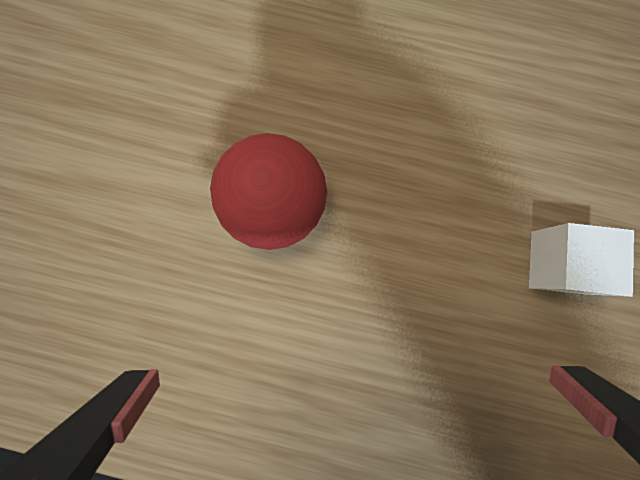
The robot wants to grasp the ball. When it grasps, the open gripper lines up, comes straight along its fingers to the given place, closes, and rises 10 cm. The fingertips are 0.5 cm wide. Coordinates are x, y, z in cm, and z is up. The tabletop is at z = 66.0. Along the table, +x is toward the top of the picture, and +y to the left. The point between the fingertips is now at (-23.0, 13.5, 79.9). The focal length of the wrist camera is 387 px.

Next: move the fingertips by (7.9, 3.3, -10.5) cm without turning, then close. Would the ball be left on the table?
No.
